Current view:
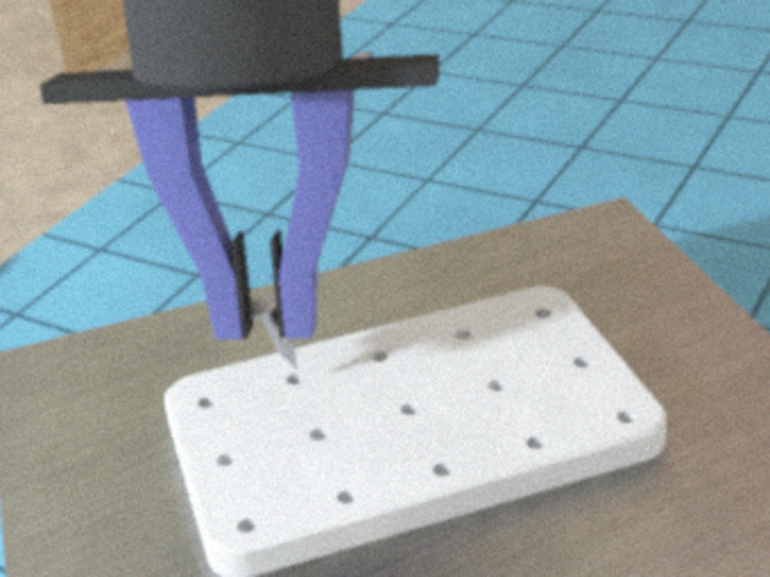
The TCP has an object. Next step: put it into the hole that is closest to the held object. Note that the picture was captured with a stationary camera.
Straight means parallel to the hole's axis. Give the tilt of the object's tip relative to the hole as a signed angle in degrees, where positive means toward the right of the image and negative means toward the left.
+16°

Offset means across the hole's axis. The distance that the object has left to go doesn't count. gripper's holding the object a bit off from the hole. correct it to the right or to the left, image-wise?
to the left

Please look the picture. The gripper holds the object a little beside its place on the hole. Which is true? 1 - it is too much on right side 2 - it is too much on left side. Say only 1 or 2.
1
